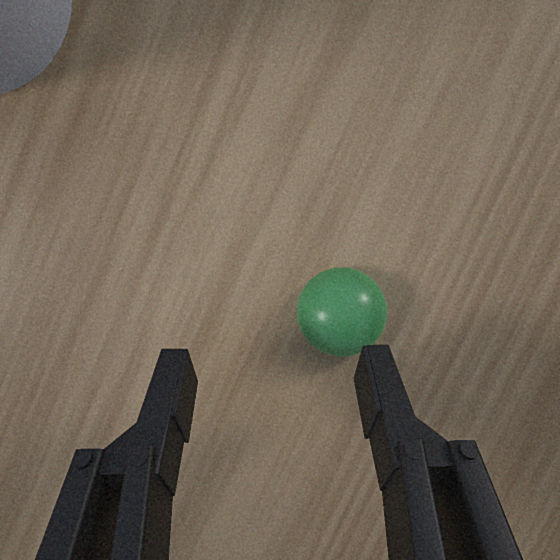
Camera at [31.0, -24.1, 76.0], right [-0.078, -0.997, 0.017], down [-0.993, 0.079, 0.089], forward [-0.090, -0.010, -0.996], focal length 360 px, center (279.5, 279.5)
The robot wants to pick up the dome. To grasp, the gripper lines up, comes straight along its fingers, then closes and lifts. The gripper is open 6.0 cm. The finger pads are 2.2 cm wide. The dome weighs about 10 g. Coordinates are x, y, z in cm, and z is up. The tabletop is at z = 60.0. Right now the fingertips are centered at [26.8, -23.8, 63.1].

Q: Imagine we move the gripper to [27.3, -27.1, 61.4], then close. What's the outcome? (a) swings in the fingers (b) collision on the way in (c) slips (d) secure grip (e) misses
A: c

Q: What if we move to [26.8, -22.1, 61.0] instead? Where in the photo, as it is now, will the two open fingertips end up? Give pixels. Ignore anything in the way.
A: [165, 352] and [306, 349]

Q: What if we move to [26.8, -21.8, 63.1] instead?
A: [137, 370] and [302, 366]

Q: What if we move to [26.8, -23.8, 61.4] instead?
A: [202, 349] and [347, 347]
